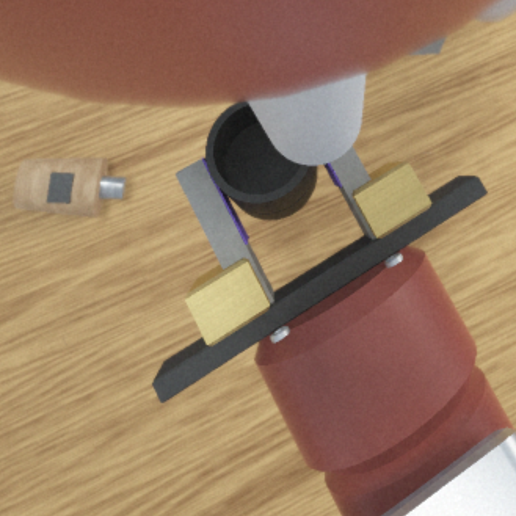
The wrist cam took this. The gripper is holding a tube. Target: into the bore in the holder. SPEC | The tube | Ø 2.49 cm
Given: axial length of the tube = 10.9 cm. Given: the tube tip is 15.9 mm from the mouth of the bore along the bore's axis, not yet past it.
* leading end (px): (313, 116)
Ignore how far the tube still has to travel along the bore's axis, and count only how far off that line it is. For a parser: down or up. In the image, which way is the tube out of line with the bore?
up
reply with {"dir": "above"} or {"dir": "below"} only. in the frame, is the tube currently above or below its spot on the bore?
{"dir": "above"}
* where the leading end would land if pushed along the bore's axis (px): (315, 131)
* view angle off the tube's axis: 13 degrees
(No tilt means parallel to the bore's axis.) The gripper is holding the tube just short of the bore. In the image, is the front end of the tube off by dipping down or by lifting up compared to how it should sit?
up
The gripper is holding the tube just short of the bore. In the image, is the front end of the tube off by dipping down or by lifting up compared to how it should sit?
up
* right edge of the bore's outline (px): (304, 147)
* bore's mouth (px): (259, 147)
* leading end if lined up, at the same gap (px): (252, 133)
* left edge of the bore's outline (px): (213, 147)
